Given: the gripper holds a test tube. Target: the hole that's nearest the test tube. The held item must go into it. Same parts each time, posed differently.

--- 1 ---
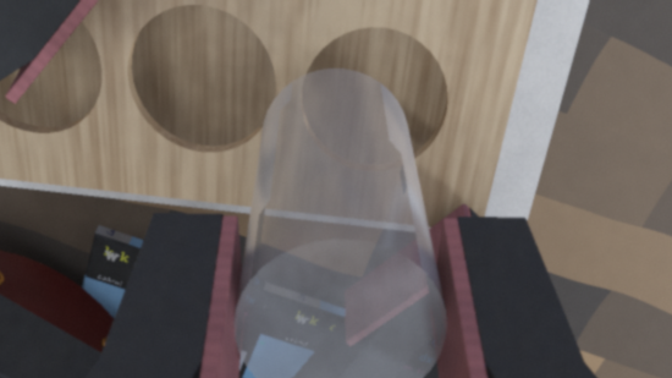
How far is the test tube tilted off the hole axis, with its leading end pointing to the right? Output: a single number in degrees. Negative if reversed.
-2.6
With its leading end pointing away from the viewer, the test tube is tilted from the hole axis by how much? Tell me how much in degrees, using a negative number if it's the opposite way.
-0.4
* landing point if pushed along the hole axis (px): [337, 106]
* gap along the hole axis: 0.0165 m

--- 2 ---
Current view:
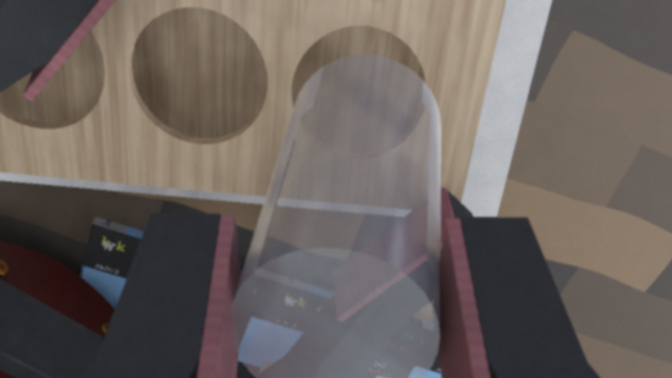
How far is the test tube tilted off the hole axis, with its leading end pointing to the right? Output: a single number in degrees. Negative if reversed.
6.7
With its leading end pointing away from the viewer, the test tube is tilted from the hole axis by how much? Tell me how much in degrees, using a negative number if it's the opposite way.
-2.7
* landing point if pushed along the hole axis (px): [360, 68]
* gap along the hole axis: 0.0308 m

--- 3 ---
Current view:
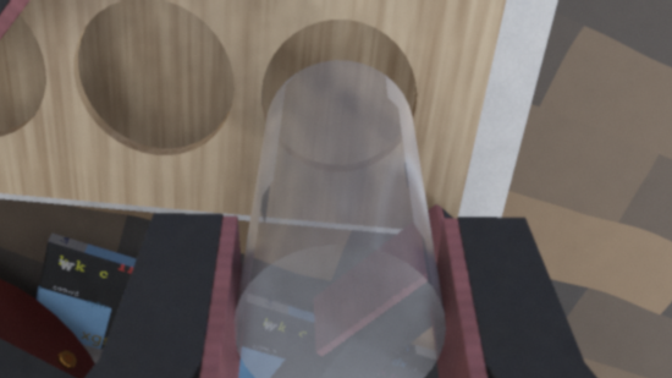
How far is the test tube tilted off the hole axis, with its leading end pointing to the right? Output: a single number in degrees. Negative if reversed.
1.0
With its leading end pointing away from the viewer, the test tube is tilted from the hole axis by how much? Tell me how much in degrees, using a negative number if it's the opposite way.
-1.9
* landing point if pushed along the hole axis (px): [338, 115]
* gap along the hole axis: 0.0075 m

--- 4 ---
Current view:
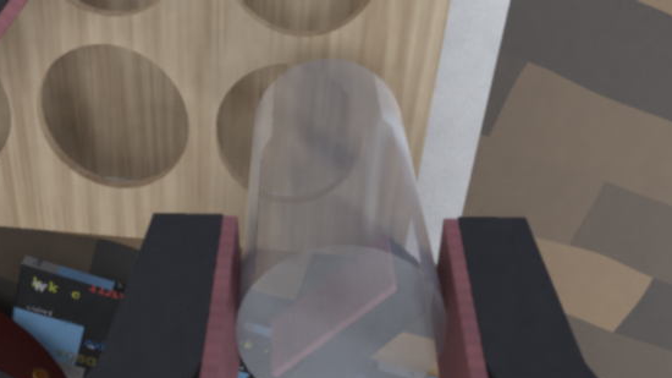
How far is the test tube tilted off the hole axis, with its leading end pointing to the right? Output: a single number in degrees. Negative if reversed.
-1.5
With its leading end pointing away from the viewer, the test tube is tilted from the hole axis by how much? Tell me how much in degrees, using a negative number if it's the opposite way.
-2.2
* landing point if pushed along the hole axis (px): [327, 105]
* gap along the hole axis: 0.0120 m

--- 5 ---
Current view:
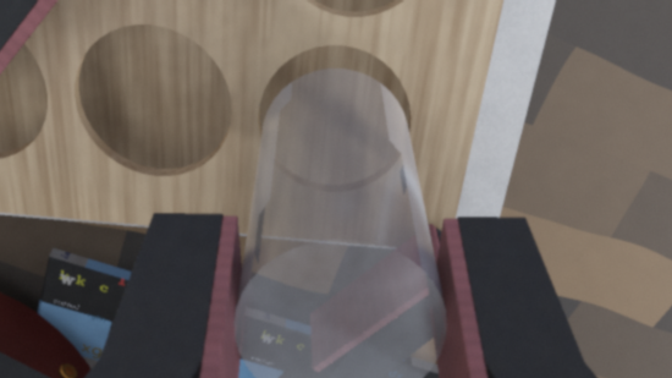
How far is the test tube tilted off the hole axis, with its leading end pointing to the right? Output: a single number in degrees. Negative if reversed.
0.0
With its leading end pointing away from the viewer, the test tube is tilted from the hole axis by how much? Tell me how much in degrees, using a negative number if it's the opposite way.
0.0
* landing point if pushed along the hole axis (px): [334, 122]
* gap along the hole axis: 0.0080 m

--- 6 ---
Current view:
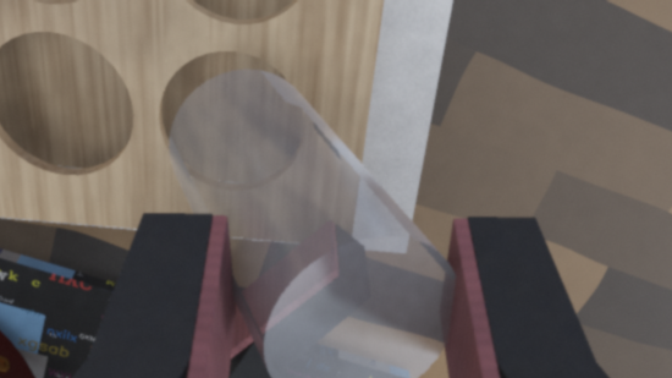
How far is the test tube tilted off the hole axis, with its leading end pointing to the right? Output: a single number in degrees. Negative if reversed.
-19.2
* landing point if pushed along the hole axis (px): [249, 103]
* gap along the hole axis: 0.0189 m

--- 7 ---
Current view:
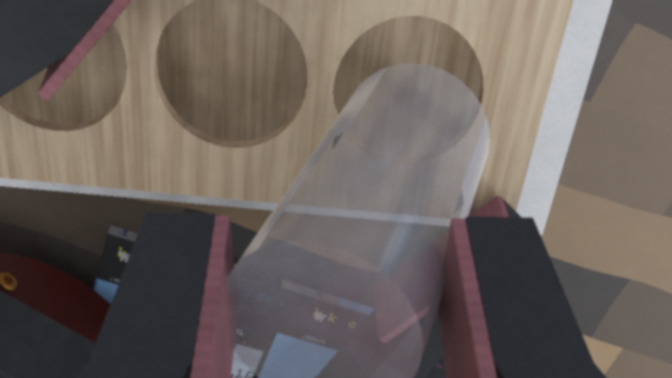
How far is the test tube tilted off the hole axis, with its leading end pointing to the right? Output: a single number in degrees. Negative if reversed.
17.0
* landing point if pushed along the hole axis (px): [409, 104]
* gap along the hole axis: 0.0153 m

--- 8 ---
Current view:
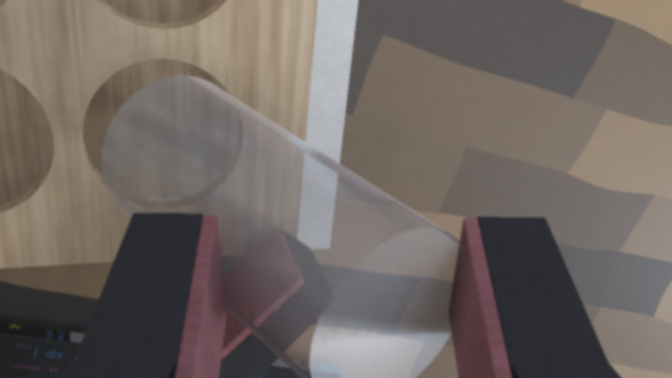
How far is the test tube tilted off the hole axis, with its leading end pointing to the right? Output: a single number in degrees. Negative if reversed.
-20.6
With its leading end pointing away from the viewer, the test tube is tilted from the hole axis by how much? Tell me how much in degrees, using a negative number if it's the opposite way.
-4.7
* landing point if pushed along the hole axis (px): [164, 125]
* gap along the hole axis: 0.0116 m
